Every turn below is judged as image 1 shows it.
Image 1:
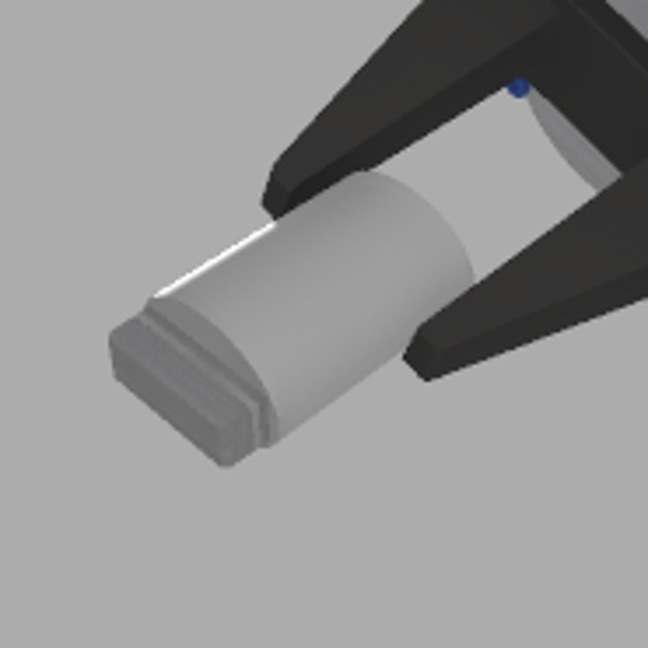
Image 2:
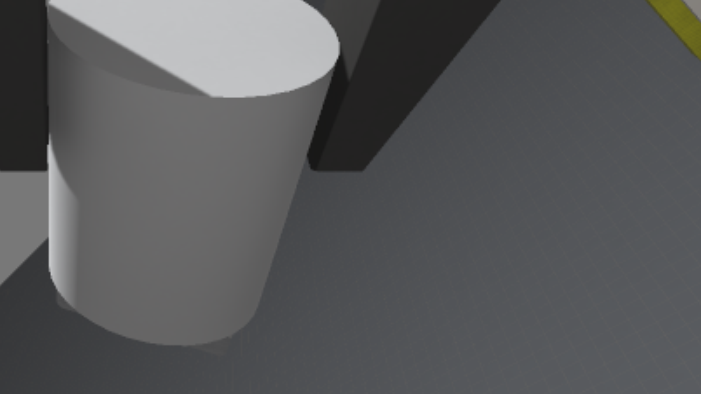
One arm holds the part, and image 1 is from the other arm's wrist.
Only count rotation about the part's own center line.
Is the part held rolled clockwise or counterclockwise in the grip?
counterclockwise
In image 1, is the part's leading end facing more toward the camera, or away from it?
toward
